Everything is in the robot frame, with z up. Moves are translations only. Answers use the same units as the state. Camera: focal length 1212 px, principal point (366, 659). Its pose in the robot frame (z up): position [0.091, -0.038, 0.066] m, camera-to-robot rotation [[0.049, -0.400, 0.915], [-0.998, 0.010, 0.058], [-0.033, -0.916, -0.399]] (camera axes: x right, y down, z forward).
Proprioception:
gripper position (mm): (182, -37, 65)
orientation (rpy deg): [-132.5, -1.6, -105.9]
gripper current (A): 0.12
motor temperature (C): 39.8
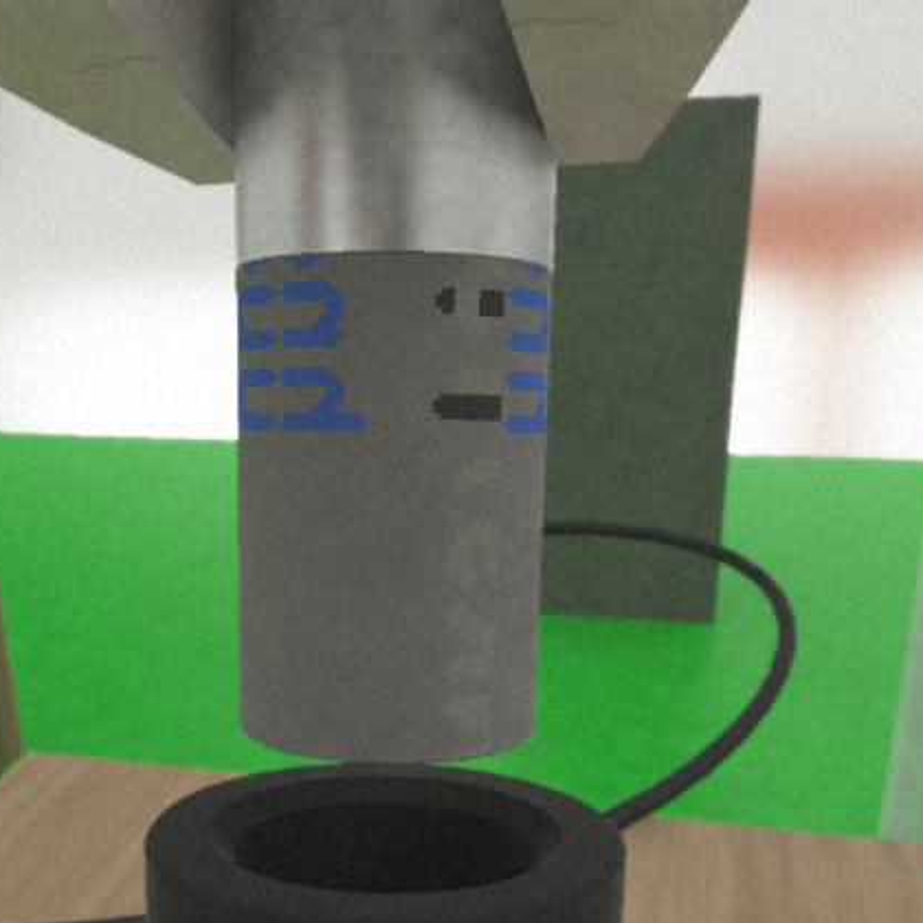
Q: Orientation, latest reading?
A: [-132.5, -1.6, -105.9]

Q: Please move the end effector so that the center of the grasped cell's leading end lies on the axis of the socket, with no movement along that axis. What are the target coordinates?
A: (182, -37, 65)

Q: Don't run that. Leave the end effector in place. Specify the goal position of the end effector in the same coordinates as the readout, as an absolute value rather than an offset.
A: (182, -37, 65)
